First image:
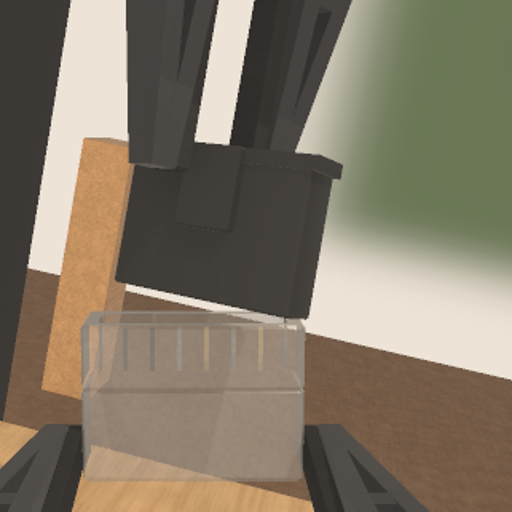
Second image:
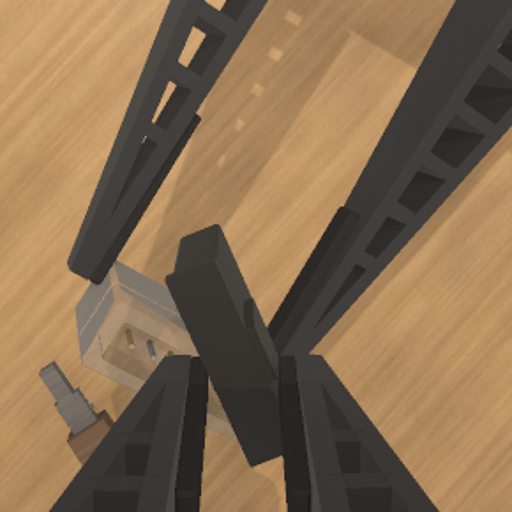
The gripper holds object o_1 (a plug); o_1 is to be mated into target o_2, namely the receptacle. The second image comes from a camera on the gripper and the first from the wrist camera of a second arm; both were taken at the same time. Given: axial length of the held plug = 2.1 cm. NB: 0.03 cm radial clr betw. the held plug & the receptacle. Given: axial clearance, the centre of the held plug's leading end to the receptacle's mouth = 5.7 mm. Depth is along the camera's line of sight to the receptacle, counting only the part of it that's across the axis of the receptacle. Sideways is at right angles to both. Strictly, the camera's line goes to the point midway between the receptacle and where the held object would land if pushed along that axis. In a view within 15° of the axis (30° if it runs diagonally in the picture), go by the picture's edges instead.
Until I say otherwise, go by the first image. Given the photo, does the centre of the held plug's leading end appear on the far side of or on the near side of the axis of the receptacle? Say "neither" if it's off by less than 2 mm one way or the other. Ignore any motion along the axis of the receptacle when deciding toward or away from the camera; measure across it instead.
Near side

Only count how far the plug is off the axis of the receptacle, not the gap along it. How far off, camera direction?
15.0 mm too close to the camera.

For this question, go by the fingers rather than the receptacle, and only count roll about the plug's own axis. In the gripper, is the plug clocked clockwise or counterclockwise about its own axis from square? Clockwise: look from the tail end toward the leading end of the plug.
Counterclockwise

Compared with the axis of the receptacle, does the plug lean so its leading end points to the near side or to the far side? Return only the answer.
Near side

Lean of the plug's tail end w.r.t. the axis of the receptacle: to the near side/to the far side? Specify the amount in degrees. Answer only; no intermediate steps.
Far side, 7 degrees

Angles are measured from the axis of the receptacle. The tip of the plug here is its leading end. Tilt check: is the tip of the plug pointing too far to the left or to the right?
left

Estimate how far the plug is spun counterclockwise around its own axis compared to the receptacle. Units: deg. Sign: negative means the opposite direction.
-34

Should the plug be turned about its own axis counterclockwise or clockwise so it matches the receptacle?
Counterclockwise
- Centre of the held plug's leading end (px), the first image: (206, 299)
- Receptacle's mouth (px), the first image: (192, 318)
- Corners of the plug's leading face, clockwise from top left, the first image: (112, 280), (140, 283), (309, 320), (287, 319)
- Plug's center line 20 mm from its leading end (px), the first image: (232, 155)
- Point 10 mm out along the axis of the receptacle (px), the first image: (192, 254)
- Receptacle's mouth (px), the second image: (187, 378)
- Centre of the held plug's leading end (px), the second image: (234, 309)
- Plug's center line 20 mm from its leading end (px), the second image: (233, 364)
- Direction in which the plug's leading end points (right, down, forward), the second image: [-0.03, -0.22, 0.98]
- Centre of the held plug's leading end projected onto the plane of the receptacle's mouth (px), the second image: (227, 297)
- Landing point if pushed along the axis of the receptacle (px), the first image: (206, 340)
